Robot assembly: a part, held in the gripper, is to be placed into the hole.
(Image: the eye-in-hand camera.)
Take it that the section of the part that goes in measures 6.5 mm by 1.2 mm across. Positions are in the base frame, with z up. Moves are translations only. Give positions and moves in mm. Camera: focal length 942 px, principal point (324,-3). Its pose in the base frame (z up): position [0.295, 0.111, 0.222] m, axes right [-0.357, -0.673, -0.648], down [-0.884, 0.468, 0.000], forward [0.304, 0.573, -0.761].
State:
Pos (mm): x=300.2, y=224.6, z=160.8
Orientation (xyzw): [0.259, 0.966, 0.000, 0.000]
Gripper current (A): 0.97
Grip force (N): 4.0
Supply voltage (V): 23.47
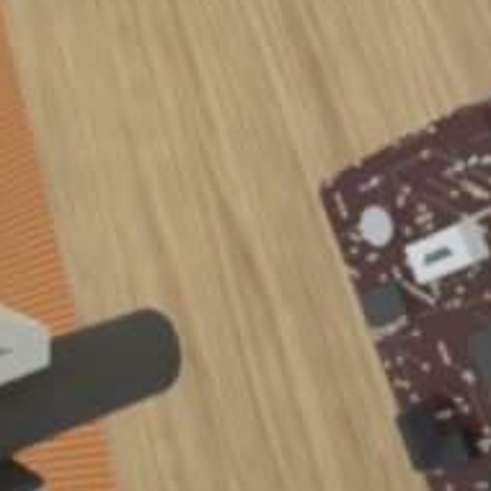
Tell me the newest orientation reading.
[0.259, 0.966, 0.000, 0.000]
